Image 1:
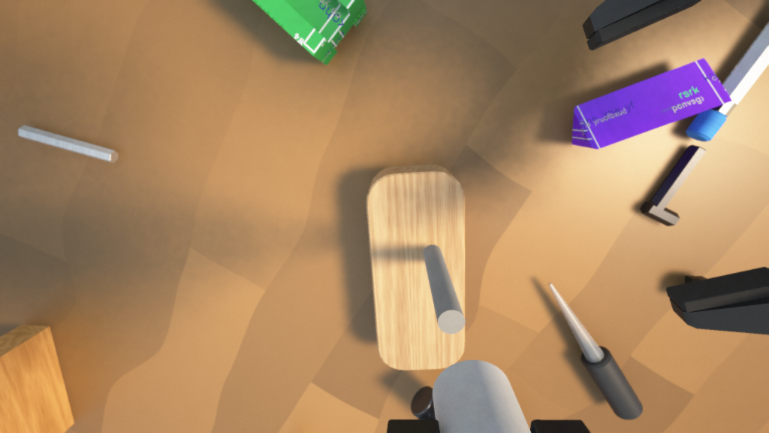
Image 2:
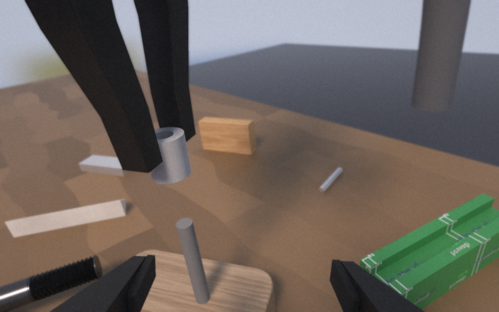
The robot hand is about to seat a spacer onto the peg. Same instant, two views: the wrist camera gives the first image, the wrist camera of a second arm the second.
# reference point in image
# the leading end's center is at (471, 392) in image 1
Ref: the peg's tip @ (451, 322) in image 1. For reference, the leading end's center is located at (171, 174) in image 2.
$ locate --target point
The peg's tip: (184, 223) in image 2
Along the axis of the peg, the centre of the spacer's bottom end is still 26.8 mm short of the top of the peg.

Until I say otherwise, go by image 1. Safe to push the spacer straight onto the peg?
Yes. It's lined up and straight, so push it straight on.
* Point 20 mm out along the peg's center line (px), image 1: (464, 370)
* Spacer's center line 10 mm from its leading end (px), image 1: (481, 431)
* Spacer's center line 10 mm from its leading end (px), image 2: (167, 153)
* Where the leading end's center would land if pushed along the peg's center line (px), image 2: (184, 223)
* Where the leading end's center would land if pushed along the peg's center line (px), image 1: (451, 322)
